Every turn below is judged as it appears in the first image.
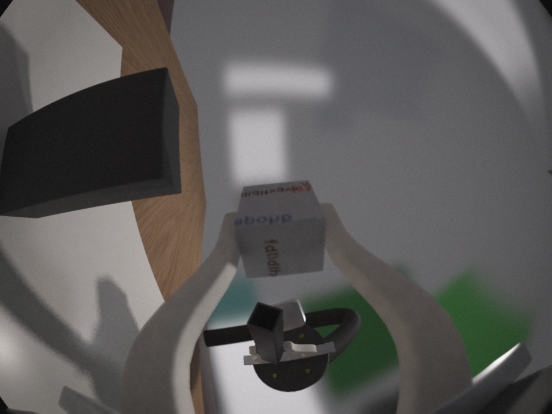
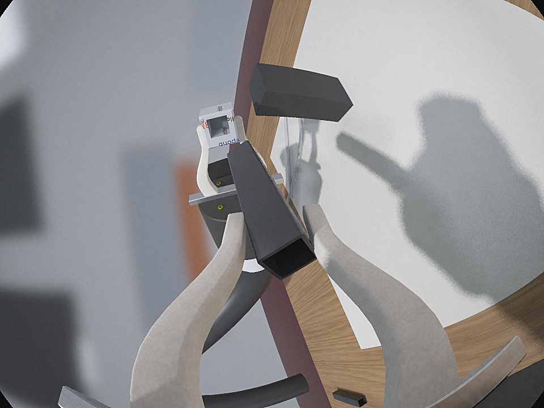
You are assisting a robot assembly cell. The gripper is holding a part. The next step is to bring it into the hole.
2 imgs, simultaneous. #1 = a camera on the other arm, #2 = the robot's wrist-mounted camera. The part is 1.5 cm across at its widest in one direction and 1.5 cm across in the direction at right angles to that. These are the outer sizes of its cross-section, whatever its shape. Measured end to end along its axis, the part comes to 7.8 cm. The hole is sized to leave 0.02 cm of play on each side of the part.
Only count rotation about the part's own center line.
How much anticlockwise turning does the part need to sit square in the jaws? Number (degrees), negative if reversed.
24
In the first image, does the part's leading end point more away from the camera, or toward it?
Toward
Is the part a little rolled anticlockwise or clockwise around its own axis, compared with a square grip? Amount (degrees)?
24 deg clockwise
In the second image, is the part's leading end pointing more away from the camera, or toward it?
Away
